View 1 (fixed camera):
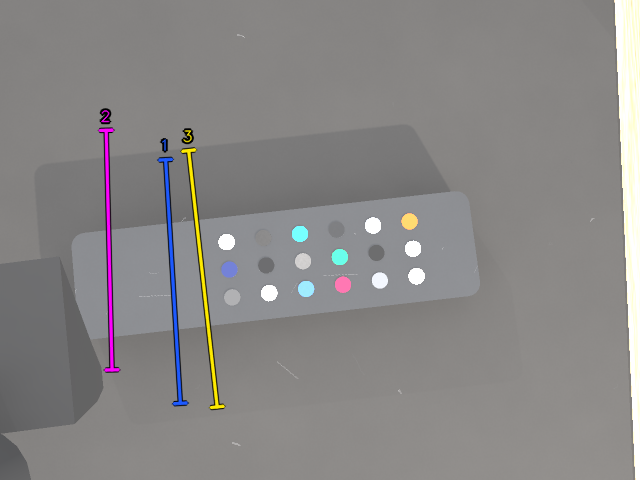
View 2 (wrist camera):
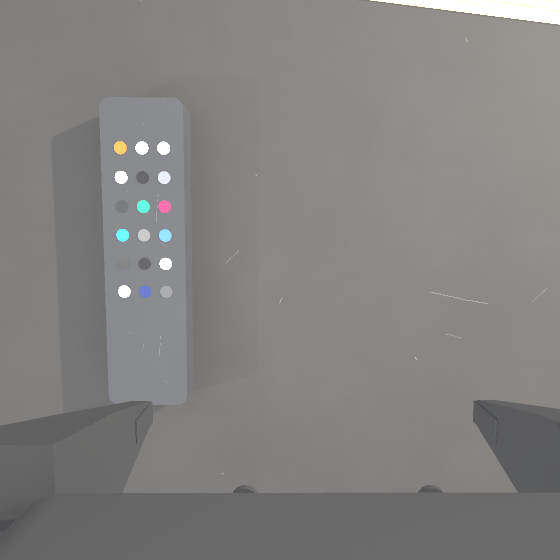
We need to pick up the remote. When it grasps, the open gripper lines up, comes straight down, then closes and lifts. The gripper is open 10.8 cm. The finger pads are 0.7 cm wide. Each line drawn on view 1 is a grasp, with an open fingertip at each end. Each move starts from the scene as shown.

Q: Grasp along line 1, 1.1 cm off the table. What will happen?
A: It's held firmly, and lifts cleanly.

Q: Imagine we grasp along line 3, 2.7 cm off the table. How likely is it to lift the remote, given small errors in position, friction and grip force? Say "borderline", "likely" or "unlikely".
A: unlikely
